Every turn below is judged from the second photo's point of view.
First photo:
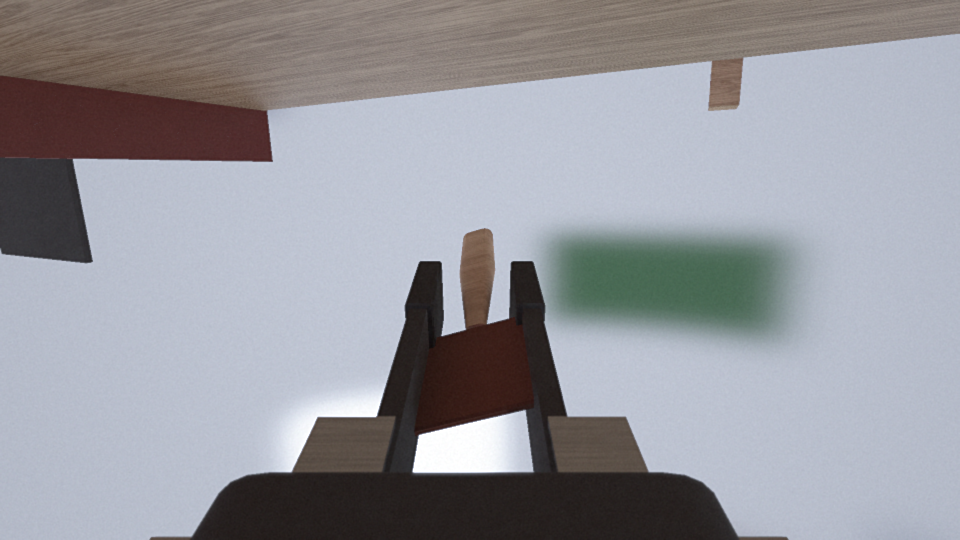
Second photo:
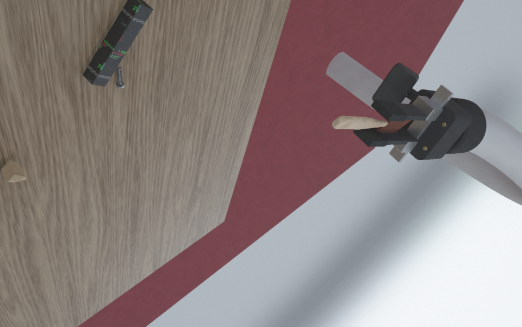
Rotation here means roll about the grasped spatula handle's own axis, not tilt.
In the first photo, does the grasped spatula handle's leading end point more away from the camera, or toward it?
away

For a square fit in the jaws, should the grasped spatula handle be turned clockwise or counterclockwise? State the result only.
counterclockwise
